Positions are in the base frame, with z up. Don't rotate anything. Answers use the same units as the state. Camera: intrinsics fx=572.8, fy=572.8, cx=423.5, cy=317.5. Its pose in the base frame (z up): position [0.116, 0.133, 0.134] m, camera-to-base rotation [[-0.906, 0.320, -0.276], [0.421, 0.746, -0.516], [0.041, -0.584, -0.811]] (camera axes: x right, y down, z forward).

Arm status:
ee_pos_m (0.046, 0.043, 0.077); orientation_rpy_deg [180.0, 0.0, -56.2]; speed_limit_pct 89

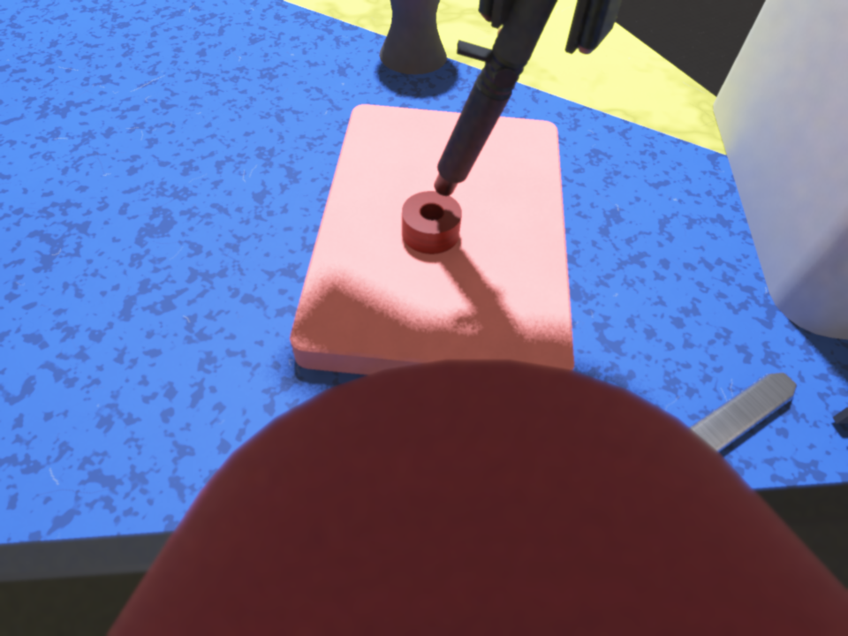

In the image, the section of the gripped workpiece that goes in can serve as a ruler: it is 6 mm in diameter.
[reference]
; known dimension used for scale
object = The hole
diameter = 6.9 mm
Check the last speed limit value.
89%

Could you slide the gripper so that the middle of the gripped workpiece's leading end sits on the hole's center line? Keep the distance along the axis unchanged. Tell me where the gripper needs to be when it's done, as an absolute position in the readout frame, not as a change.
(0.049, 0.043, 0.077)
